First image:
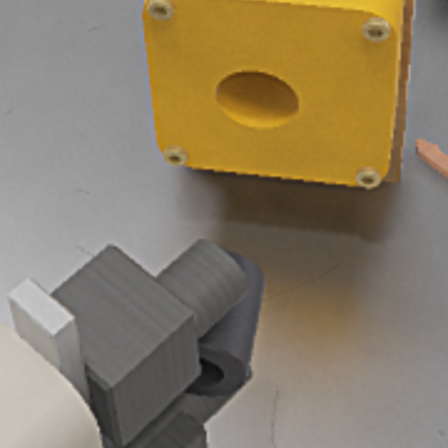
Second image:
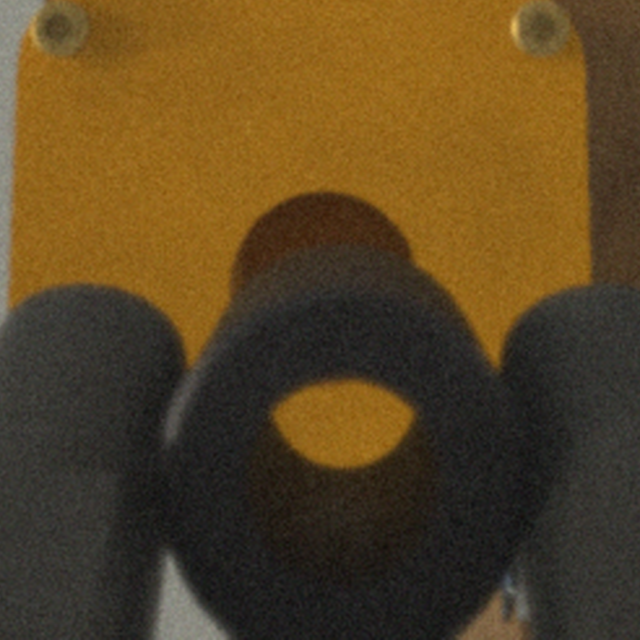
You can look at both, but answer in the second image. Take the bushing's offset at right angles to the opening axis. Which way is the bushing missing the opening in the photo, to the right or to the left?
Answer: It's missing it to the right.
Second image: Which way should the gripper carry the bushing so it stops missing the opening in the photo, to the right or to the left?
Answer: It should carry it to the left.
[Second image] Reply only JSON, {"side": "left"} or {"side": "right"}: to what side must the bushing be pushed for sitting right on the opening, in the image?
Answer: {"side": "left"}
